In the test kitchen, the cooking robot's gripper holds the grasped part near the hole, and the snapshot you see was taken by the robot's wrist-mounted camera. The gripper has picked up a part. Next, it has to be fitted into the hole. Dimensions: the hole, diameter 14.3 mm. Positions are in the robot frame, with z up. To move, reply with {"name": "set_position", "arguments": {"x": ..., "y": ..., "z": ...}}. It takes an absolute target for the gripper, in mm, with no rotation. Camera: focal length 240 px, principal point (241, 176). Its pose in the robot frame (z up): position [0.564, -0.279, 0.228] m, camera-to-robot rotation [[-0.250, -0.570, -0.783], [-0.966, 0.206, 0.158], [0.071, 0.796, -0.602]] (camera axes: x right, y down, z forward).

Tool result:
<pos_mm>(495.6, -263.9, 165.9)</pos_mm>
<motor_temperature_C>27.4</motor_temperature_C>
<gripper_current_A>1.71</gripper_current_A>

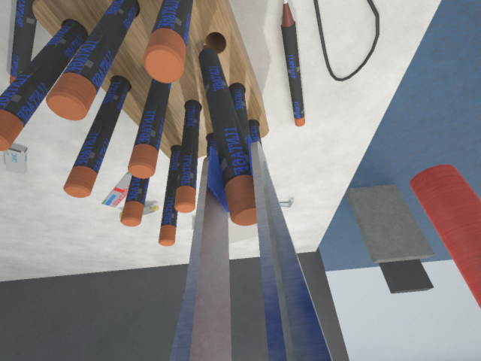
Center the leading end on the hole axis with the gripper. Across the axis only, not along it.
{"name": "set_position", "arguments": {"x": 493.2, "y": -270.8, "z": 165.9}}
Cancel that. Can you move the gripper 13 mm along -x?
{"name": "set_position", "arguments": {"x": 482.6, "y": -263.9, "z": 165.9}}
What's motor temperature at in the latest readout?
27.4 C
